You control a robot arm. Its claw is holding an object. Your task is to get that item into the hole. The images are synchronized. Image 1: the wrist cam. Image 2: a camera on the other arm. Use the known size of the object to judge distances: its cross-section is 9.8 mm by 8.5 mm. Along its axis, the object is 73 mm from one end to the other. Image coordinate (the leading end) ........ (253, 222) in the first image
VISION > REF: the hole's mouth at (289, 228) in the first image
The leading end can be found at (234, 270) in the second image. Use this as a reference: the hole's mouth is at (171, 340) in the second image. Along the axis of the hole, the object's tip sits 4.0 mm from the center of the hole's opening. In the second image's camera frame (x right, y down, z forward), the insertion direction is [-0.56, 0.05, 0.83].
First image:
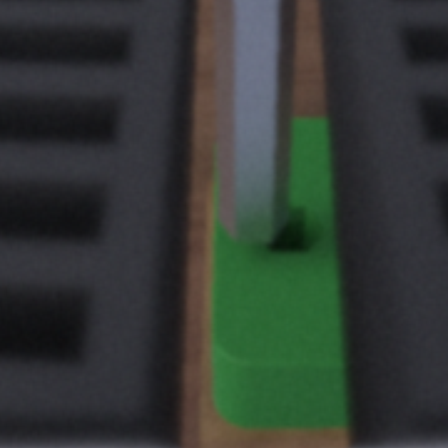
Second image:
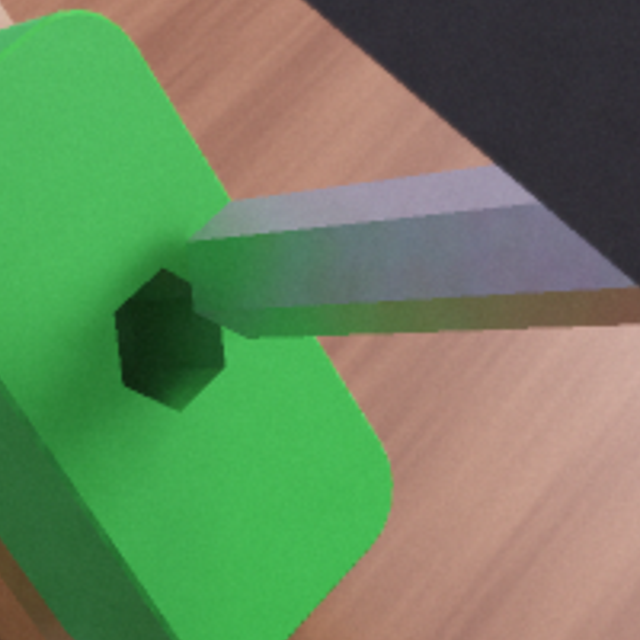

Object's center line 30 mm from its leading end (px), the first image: (255, 60)
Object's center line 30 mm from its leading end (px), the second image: (535, 244)
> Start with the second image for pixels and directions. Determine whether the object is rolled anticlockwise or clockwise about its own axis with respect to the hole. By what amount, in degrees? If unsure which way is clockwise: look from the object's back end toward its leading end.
0°
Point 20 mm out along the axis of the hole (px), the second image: (348, 336)
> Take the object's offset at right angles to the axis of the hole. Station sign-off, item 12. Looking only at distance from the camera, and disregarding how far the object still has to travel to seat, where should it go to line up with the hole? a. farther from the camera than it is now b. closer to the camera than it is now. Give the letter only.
b
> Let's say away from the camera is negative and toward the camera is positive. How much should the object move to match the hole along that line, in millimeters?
+3.0 mm
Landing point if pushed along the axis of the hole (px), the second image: (201, 272)
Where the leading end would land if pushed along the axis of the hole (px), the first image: (253, 240)
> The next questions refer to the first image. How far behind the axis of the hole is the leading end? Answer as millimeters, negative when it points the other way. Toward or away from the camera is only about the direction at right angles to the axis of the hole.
-2.4
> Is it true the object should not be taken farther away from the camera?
No
